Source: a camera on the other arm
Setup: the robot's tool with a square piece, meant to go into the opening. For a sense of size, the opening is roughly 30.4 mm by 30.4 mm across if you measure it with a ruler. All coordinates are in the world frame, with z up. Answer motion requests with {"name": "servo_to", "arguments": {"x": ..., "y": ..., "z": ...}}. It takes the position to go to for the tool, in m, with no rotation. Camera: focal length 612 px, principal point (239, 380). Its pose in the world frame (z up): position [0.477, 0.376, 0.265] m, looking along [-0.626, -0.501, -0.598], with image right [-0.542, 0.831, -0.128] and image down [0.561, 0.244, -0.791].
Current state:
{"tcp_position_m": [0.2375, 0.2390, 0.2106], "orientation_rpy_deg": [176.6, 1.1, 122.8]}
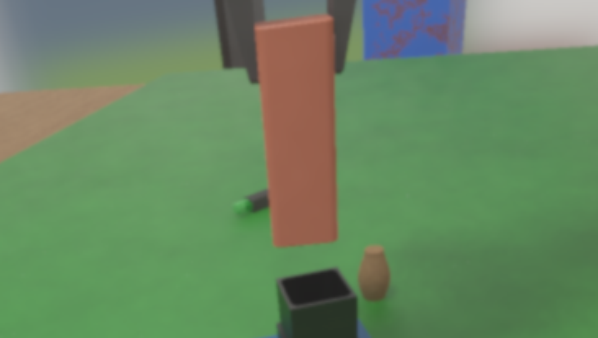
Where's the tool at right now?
[0.2375, 0.2390, 0.2106]
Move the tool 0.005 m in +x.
{"name": "servo_to", "arguments": {"x": 0.2425, "y": 0.2390, "z": 0.2106}}
